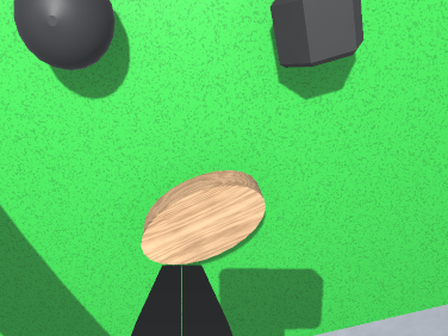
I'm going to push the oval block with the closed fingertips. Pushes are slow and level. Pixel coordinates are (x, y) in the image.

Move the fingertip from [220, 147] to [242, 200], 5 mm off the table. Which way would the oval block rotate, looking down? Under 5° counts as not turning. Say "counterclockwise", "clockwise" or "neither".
clockwise
